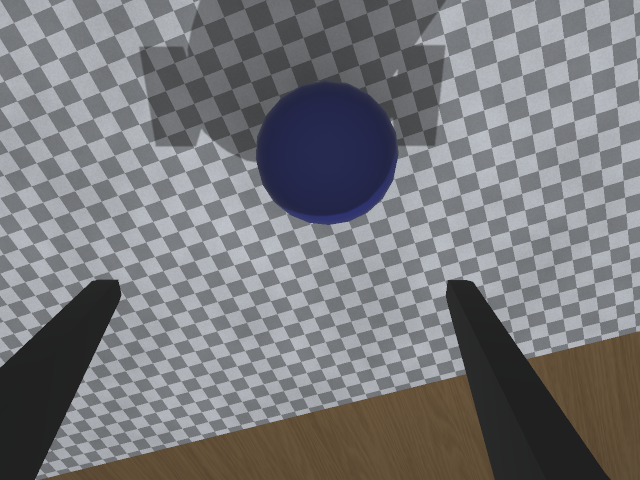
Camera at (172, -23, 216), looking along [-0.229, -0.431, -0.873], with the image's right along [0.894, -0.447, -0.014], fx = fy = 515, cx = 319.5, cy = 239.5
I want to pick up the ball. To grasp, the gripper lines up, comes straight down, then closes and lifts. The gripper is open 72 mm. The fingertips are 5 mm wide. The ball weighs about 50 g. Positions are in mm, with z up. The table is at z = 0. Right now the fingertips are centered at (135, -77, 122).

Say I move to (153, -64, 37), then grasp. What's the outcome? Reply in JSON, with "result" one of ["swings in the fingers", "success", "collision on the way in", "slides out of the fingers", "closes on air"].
{"result": "slides out of the fingers"}
